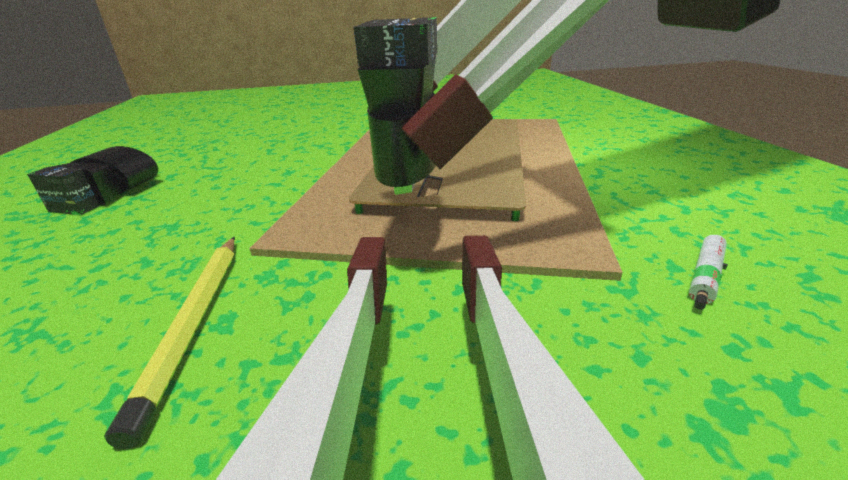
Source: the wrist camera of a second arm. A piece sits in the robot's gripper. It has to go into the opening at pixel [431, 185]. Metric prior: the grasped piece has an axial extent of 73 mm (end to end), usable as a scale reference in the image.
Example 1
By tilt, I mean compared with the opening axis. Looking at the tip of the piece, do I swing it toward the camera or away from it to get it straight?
Toward

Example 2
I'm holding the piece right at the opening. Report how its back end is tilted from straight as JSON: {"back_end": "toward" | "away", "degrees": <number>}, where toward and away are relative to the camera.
{"back_end": "toward", "degrees": 2}

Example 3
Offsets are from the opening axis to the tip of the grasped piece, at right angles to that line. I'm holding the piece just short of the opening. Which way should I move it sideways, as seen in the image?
Right.

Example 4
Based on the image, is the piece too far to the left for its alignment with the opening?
Yes

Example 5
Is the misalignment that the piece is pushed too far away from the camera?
No
